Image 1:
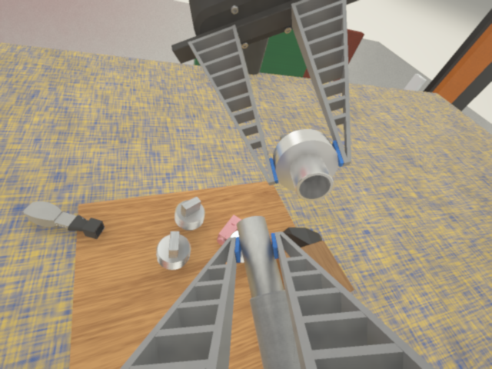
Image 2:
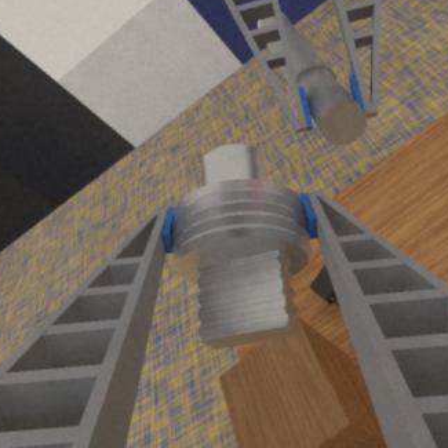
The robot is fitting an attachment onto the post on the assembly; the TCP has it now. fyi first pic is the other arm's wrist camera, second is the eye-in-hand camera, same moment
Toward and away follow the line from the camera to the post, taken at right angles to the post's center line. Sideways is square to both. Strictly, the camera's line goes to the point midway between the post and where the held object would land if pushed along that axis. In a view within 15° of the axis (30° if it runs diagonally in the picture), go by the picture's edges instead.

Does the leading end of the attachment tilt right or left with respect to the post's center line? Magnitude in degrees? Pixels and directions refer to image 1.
Left, 3°
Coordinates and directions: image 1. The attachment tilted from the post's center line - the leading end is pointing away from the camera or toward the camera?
Toward
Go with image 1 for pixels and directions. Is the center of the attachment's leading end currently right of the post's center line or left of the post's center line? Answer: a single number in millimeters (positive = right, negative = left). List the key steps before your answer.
Leading end at (314, 187), post at (250, 222)
Gap along the axis ≈ 8.9 mm
Pushed straight on, it lands at (320, 203)
Its miss has a component of 72.5 px right
Scale that way ≈ 2.01 px/mm
Offset = 72.5 / 2.01 = 36.1 mm
Answer: +36.1
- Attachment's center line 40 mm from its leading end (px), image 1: (298, 147)
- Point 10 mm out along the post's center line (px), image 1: (246, 204)
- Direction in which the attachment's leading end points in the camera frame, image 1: [0.04, 0.63, -0.77]
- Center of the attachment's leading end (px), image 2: (233, 163)
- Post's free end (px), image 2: (343, 124)
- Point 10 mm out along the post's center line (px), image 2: (354, 139)
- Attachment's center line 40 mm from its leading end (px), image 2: (246, 300)
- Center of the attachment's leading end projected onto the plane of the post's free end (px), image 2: (231, 148)
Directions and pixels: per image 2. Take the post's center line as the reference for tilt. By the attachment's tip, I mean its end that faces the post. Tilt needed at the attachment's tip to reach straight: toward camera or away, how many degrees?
Away, 22°
